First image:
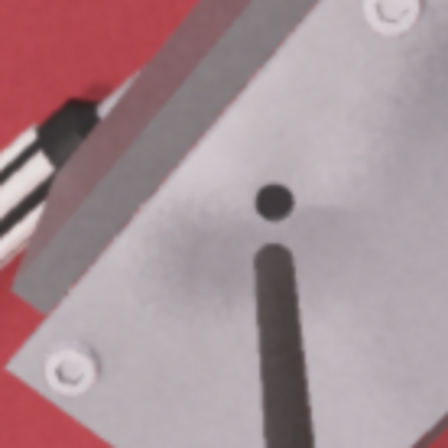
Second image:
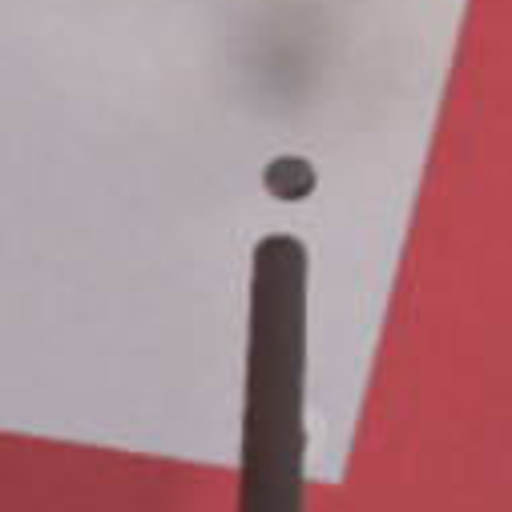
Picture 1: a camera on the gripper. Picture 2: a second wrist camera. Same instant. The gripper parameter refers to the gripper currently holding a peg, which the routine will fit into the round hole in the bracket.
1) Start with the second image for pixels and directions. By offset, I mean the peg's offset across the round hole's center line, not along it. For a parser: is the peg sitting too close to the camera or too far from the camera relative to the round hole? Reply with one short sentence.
It is too close to the camera.
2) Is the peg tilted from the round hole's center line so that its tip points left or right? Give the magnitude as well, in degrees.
right, 2°
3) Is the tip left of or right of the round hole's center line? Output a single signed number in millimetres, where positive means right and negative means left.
-0.9
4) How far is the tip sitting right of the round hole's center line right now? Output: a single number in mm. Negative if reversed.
-0.9
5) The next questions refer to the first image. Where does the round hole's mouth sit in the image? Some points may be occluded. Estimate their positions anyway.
x=274, y=202
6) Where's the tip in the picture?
x=273, y=261
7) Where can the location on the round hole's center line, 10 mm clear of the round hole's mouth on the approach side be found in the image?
x=273, y=236
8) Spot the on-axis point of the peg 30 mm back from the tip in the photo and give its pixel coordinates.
x=285, y=391
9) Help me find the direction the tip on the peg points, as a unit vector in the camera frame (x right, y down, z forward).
[-0.04, -0.49, 0.87]
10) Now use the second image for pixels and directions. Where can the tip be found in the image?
x=280, y=254
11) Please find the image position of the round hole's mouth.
x=289, y=178
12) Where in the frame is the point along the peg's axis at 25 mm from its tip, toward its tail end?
x=270, y=499
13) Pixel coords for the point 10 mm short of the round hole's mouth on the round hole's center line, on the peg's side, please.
x=291, y=252
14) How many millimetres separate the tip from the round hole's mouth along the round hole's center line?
12.4 mm
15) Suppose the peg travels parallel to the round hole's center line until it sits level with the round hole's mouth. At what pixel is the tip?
x=278, y=162
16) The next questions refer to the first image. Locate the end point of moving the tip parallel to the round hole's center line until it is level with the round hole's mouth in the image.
x=275, y=218
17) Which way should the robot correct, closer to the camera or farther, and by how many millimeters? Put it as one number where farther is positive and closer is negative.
-1.8 mm
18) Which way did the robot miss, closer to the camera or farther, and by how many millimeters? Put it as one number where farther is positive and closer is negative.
+1.8 mm
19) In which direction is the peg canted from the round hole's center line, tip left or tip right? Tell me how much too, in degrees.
left, 3°
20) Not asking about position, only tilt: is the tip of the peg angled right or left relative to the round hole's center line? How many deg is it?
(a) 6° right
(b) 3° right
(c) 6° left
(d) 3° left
d
